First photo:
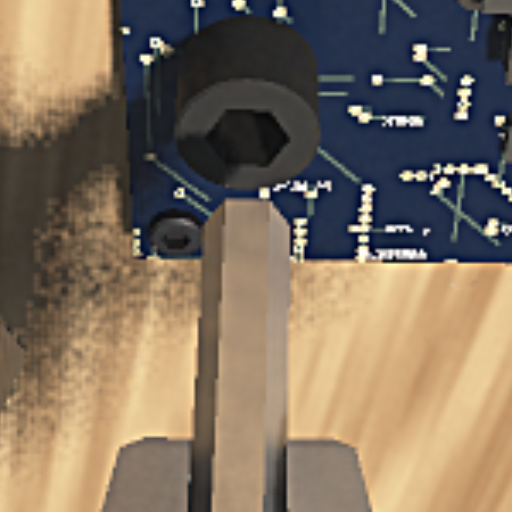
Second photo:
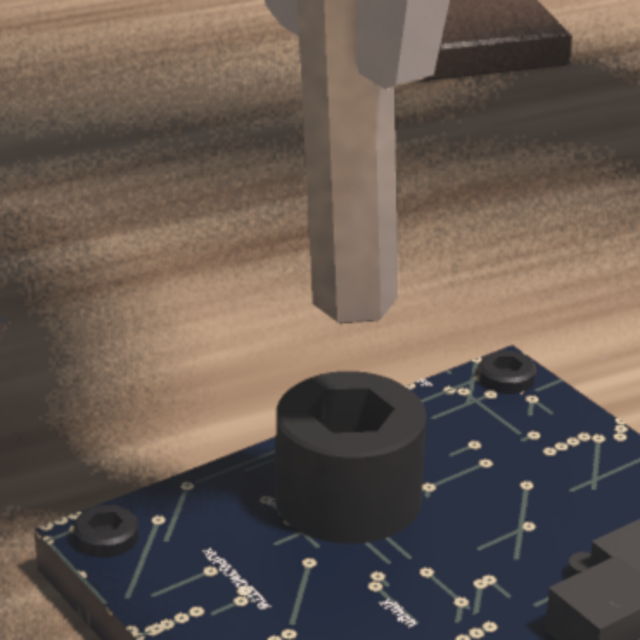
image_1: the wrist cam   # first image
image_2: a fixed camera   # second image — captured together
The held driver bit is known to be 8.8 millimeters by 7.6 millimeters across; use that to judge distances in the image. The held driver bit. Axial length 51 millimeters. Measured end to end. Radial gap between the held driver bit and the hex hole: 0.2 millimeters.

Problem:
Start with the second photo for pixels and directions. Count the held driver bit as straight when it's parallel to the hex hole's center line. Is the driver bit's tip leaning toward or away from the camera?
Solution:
It's leaning away from the camera.
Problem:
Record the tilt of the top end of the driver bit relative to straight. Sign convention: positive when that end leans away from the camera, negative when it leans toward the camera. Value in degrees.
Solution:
-2°
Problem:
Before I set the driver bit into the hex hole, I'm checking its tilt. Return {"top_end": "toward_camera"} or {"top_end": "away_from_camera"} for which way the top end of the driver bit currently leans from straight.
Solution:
{"top_end": "toward_camera"}
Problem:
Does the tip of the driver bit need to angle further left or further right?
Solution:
Further left
